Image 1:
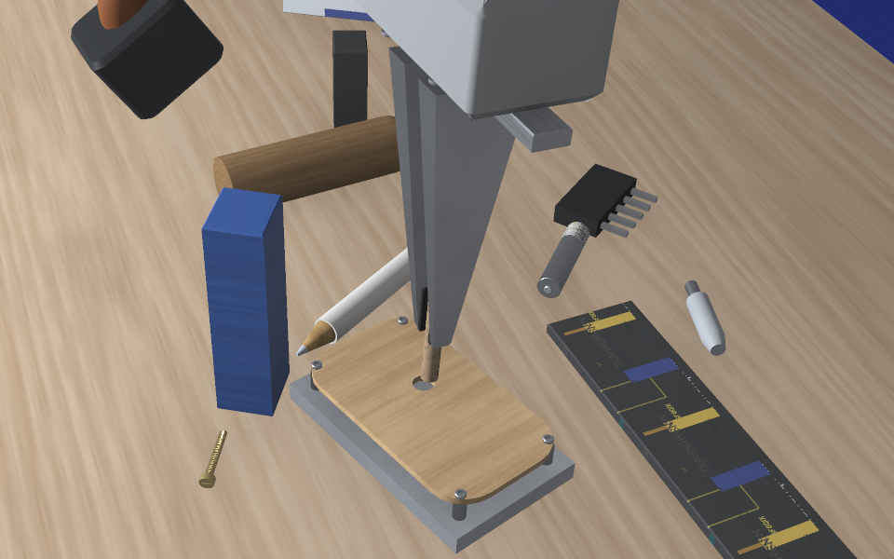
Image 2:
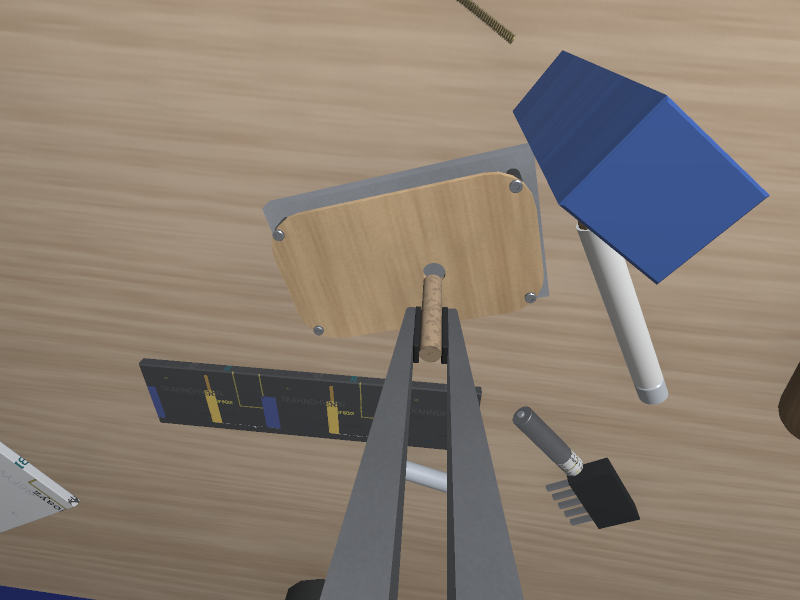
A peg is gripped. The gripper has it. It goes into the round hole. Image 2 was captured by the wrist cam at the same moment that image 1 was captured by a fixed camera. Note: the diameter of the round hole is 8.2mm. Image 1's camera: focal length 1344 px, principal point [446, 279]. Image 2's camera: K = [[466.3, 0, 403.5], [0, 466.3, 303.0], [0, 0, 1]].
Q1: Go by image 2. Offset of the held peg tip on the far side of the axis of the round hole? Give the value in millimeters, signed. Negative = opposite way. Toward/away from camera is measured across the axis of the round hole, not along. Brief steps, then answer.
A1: Image 2: tip at [432, 282], round hole at [434, 273]
Image 1: tip at [429, 377], round hole at [423, 383]
Let g be the gap along the axis, d the offset away from image 2's camera, and s the offset to the right in image 2
s ≈ -0.2 mm
In image 2 it looks 3.2 mm out along the axis: 0.48 g + 0.88 d = 3.2
In image 1 it looks 2.4 mm out along the axis: 0.73 g + 0.28 d + 0.63 s = 2.4
Solving: g = 2.6 mm, d = 2.2 mm
Answer: 2.2
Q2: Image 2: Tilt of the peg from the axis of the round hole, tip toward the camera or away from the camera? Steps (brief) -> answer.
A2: Tip at [432, 282]
30 mm back along its center line: [430, 337]
If it were straight, that would be at [427, 331]
The difference has a component of 5.2 px away from the camera
At about 2.68 px/mm, that's 5.2 / 2.68 = 1.9 mm
Its back end leans asin(1.9 / 30) = 4° that way, so its tip points toward the camera
Answer: toward
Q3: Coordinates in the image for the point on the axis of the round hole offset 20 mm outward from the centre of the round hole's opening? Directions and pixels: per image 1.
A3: [425, 342]
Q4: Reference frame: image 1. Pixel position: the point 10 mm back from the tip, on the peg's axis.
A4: [431, 356]
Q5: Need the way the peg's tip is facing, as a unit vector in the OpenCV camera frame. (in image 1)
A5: [-0.09, 0.81, 0.58]
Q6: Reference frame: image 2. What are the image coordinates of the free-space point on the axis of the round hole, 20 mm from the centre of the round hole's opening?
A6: [431, 303]
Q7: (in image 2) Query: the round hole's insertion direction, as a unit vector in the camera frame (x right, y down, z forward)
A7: [0.10, -0.53, 0.84]
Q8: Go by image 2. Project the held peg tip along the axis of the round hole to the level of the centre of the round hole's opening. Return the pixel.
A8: [432, 278]
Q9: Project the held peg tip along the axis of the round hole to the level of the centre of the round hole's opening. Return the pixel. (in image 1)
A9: [429, 381]
